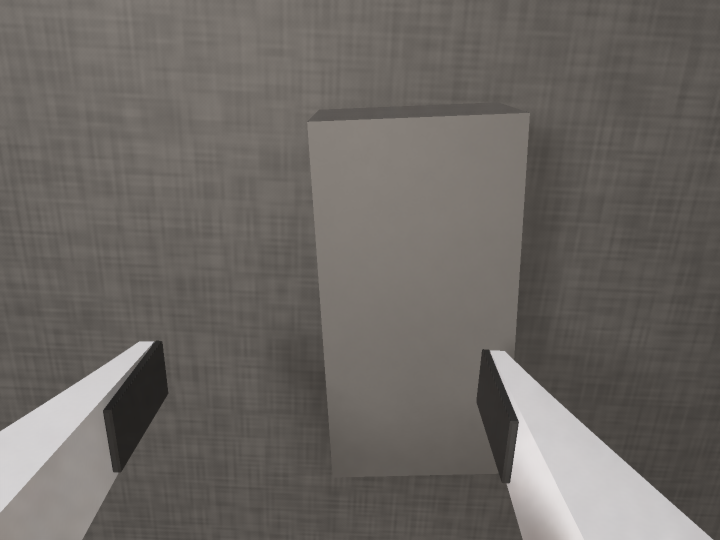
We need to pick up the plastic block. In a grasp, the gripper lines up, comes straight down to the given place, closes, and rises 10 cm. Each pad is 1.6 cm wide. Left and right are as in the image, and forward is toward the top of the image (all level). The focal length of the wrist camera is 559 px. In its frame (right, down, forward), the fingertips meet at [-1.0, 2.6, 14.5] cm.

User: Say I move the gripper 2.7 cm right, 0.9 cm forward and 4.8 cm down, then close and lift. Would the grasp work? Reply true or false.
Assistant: true

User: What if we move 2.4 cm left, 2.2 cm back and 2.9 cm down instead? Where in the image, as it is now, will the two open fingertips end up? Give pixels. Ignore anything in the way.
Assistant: [131, 378] and [382, 385]

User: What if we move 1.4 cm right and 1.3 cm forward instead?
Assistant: [217, 322] and [540, 330]
